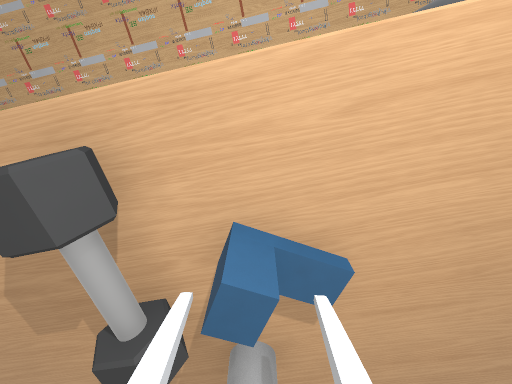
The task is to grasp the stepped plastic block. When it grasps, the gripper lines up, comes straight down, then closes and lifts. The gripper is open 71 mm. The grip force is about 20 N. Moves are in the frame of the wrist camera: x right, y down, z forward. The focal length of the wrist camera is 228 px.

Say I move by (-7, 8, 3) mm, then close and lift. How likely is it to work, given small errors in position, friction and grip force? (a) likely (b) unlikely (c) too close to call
c
